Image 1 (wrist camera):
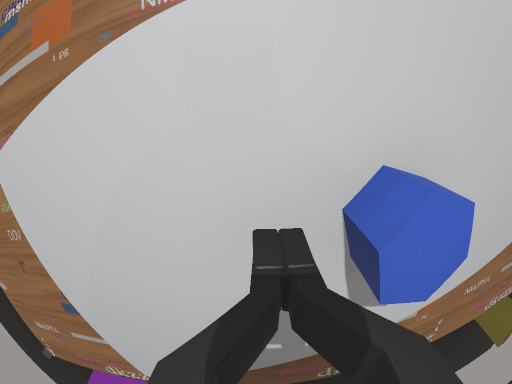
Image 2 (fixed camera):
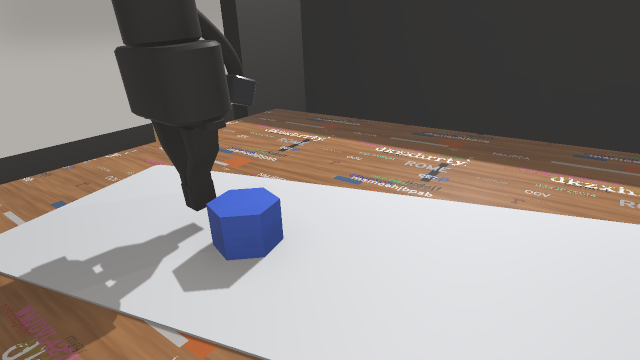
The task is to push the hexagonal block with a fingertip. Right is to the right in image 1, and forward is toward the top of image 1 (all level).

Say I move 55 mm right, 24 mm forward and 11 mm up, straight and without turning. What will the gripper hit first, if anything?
The hexagonal block

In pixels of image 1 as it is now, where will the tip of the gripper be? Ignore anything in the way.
(429, 200)
